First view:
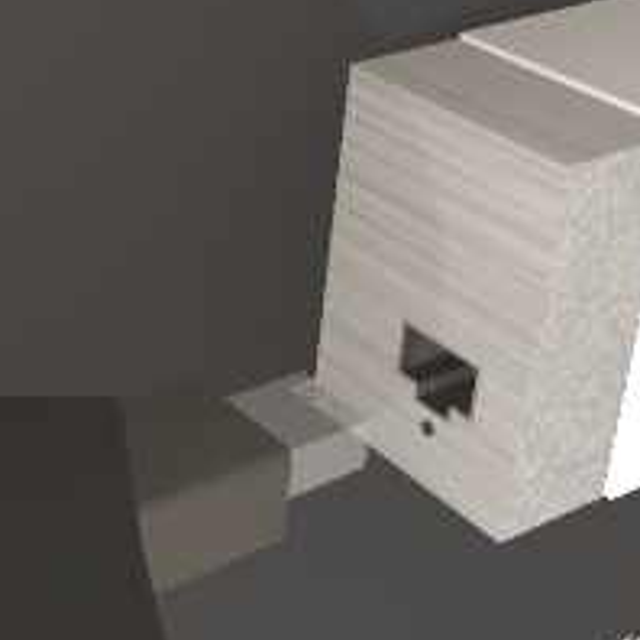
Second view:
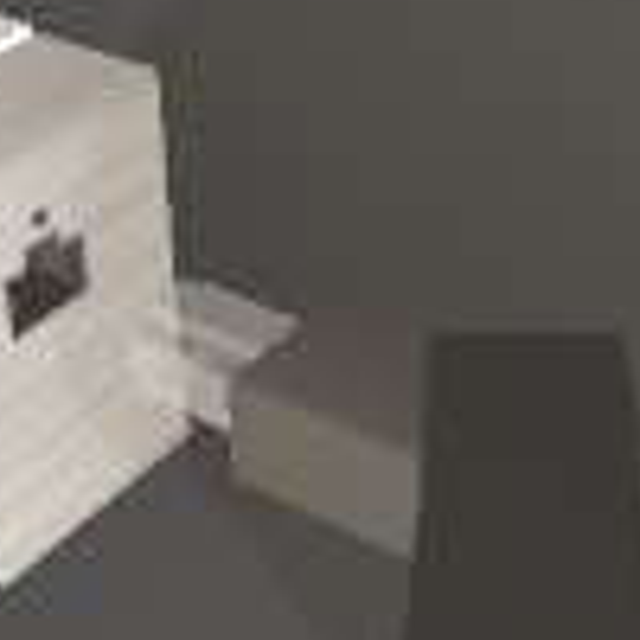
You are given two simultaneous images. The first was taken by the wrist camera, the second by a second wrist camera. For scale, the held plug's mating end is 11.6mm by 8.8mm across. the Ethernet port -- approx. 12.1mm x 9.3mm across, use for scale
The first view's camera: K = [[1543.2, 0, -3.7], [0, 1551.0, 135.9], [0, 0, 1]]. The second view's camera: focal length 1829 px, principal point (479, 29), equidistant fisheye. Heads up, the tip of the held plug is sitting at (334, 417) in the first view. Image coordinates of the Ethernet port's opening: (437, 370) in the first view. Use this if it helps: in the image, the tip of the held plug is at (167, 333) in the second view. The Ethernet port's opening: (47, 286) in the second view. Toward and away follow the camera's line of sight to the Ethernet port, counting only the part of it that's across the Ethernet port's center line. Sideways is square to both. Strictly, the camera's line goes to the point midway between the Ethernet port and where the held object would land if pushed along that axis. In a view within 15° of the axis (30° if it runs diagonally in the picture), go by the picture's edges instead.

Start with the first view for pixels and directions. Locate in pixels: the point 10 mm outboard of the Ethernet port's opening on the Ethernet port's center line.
(376, 392)

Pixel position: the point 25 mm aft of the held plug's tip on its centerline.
(166, 482)

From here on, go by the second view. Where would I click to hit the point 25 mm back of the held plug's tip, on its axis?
(369, 421)

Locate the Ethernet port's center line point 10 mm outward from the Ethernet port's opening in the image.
(118, 315)

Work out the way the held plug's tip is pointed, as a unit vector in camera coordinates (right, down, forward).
[-0.85, -0.25, 0.47]

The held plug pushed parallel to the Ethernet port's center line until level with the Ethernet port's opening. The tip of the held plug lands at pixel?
(42, 283)

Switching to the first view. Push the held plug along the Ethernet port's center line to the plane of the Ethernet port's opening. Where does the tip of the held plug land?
(440, 378)

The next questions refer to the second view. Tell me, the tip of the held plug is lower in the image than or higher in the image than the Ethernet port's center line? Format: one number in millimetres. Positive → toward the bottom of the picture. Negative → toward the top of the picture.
-0.1

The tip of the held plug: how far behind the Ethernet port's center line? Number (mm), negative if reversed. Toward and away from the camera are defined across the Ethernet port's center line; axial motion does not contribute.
-1.0

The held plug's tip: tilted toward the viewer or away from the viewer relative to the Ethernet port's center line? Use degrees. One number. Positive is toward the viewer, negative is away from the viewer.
-1

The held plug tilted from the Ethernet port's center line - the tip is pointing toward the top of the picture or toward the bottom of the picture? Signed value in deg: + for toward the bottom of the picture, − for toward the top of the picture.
-2

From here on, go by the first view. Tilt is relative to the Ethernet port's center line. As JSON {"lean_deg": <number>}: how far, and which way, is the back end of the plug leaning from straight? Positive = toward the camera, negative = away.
{"lean_deg": 2}

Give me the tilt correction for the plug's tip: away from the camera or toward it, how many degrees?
Toward the camera, 2°
